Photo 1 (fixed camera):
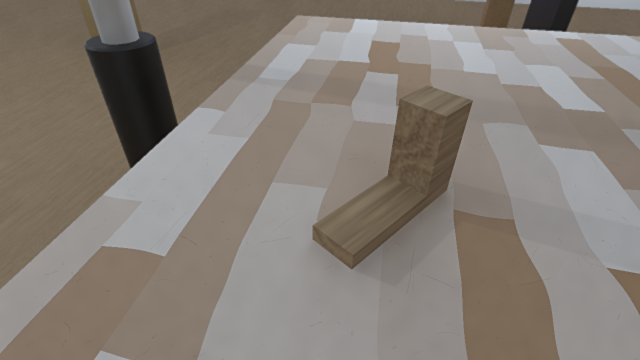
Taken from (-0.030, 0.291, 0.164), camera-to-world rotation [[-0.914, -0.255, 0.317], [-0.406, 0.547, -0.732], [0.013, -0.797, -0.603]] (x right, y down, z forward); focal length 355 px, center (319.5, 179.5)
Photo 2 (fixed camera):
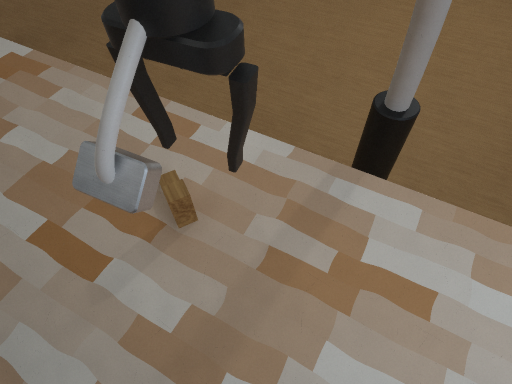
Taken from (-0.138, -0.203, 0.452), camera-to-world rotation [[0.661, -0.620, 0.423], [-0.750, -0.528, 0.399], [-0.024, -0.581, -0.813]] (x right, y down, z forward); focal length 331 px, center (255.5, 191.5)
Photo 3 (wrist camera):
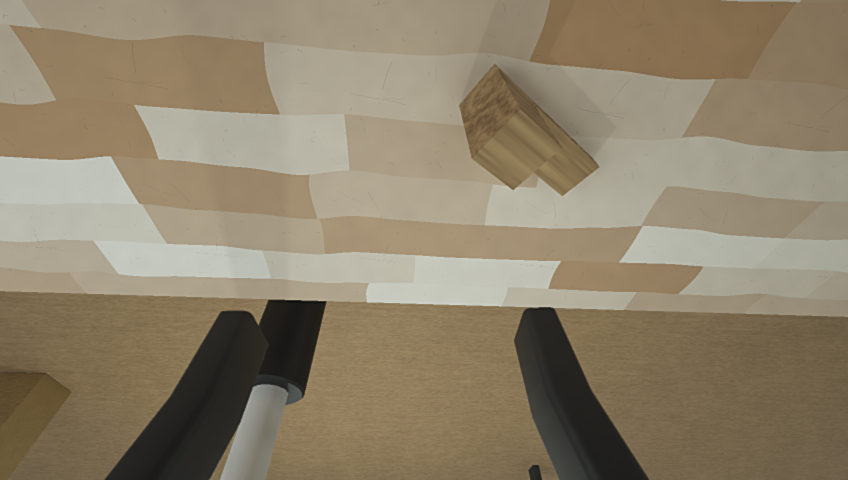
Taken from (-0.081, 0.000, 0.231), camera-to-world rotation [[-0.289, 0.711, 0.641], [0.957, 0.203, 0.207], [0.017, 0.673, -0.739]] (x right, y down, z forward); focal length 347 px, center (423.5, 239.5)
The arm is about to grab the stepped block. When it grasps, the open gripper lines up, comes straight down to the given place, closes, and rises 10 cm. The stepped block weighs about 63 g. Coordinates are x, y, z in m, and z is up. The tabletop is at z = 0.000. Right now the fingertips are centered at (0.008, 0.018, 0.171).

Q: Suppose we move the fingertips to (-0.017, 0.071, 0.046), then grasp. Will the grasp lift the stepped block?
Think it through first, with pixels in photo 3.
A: Open fingertips: (437, 124) and (577, 124)
Their height above the table: 0.046 m
Way in: clear.
The fingers overlap it by 0.025 m from their tips.
Width at the pads: 0.044 m
Once gripped, the pads press on it about 5° from head-on.
Weight: about 63 g
Center of mass: (517, 132), 0.018 m horizontally from the middle of where it's gripped
The pads can hold that.
Answer: Yes.
